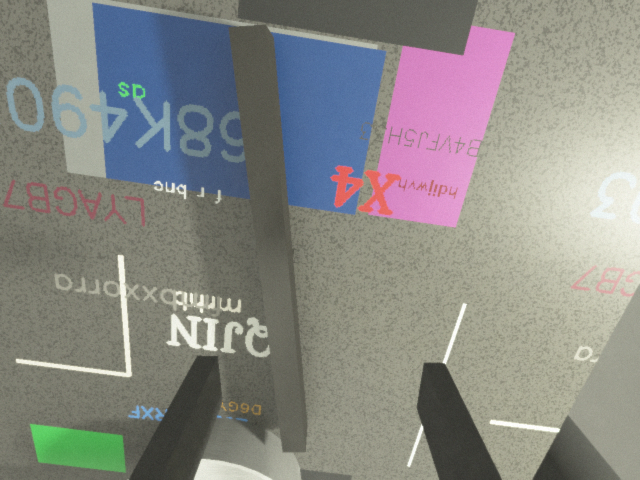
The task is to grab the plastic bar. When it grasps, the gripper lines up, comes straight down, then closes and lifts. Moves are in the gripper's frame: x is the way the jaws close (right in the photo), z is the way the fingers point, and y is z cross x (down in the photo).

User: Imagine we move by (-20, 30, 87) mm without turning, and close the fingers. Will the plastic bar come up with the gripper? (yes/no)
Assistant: yes

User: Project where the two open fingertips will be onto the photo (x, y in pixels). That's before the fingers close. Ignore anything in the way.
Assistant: (234, 315) and (348, 319)

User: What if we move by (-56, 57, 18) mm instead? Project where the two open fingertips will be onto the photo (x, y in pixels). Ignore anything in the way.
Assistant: (132, 436) and (284, 441)

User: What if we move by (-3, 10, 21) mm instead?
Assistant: (230, 359) and (396, 364)
